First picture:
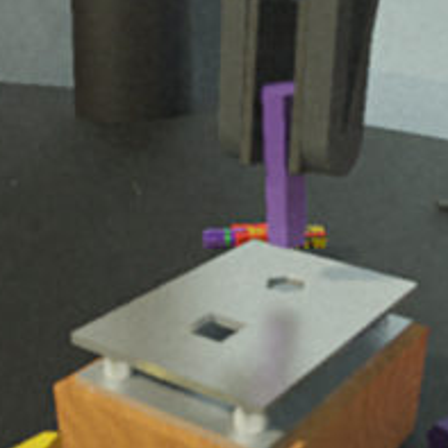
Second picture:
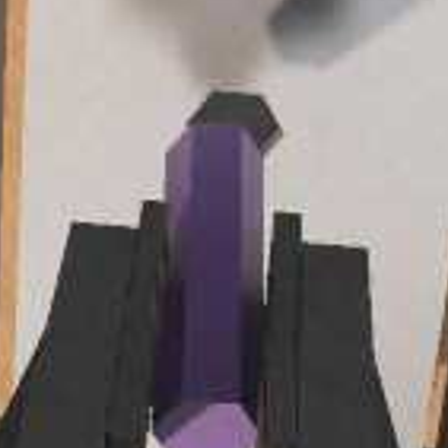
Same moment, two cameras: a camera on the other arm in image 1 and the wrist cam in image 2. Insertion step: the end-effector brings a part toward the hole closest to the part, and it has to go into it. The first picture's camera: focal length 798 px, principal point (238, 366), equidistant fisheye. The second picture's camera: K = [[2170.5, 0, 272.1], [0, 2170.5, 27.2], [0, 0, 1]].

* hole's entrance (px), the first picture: (285, 283)
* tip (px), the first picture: (287, 239)
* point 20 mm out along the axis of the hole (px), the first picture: (290, 182)
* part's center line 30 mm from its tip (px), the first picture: (283, 88)
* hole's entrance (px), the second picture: (234, 129)
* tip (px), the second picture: (214, 155)
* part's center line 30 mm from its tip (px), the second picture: (207, 434)
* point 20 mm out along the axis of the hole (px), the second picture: (226, 265)
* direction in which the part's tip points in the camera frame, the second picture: [0.00, -0.62, 0.79]
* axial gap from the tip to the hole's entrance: 8.0 mm
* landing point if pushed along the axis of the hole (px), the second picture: (218, 105)
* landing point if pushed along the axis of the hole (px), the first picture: (285, 277)
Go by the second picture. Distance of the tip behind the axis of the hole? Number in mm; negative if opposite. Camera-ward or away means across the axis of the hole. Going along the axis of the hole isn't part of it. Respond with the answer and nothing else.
-2.4
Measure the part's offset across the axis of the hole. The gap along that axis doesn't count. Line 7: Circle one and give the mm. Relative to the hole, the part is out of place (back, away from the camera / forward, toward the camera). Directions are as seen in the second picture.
Forward, toward the camera, 2.4 mm
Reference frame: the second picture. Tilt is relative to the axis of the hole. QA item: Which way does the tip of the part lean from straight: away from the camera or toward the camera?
The tip leans 9° toward the camera.
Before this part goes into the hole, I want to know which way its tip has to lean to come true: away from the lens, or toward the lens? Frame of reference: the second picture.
Away from the lens
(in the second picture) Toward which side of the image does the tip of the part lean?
Left
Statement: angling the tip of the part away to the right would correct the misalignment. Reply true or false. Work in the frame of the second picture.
true
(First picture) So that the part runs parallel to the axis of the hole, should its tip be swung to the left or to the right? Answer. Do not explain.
left
